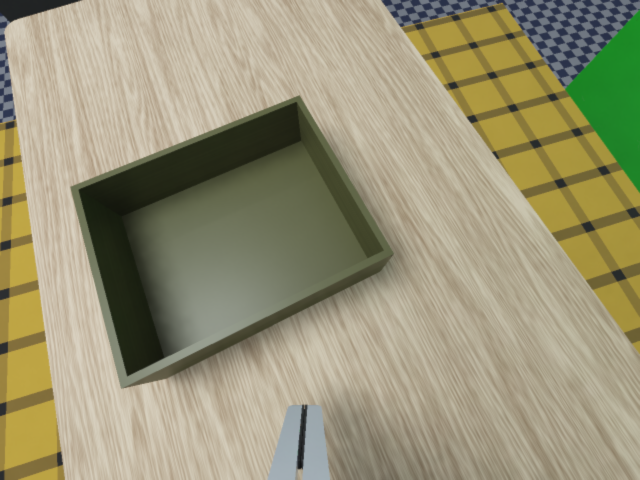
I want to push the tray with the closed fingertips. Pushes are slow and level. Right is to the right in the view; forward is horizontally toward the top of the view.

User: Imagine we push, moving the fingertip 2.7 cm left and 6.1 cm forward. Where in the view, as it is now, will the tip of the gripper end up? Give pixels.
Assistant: [256, 283]

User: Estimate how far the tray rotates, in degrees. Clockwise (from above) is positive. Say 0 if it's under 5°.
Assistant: 0
